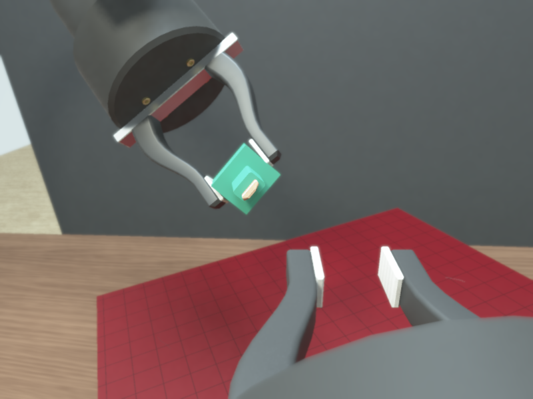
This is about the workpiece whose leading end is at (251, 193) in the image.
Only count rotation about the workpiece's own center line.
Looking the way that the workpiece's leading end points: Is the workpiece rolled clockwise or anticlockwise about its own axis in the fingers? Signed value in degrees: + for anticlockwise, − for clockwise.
-10
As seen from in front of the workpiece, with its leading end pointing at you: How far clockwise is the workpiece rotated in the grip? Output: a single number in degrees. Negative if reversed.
-10
